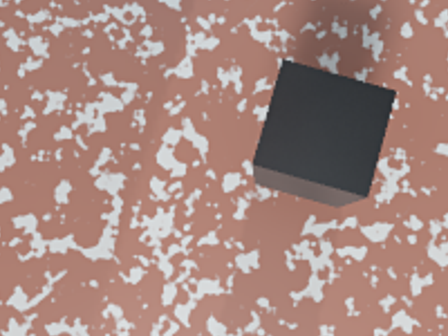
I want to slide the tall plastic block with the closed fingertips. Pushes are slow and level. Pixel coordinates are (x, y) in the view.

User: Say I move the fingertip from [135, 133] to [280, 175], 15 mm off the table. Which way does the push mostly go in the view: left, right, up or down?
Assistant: right

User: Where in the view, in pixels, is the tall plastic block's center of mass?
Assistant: [314, 144]

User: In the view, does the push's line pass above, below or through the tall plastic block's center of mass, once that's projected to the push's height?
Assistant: Below it

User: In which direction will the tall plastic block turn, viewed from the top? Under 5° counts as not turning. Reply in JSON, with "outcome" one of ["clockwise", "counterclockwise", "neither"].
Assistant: {"outcome": "counterclockwise"}
